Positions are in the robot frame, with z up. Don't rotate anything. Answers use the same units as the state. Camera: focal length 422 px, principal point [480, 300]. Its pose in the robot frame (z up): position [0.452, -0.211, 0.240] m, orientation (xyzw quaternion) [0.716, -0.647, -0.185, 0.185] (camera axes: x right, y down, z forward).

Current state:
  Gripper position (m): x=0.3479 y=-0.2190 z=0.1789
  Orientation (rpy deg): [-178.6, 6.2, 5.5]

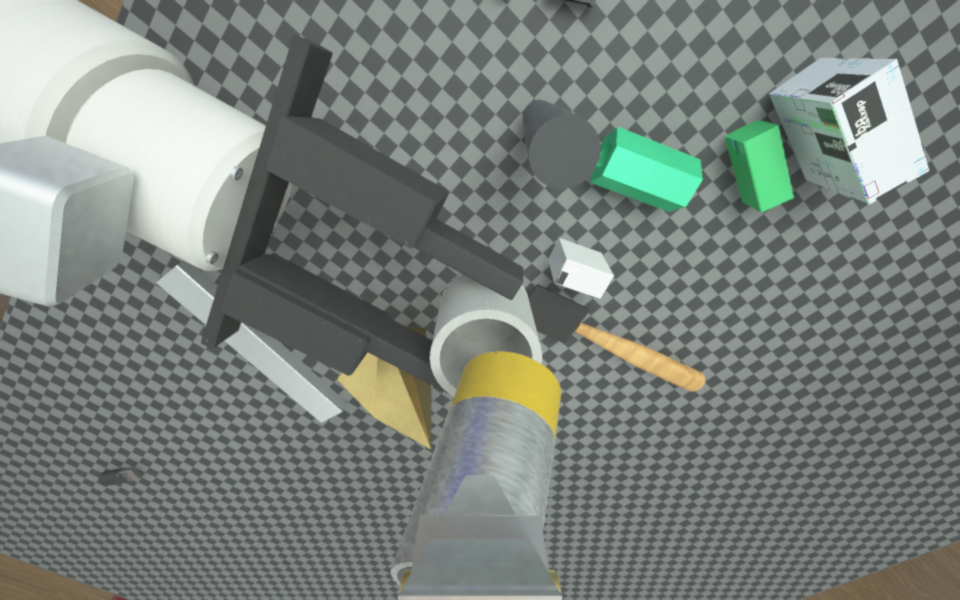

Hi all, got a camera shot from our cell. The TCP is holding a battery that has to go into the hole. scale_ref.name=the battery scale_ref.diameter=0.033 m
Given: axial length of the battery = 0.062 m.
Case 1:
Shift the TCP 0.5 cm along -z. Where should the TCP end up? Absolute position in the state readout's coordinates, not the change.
x=0.3479 y=-0.2190 z=0.1739
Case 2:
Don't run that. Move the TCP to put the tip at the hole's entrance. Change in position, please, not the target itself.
x=-0.0030 y=0.0081 z=-0.0162
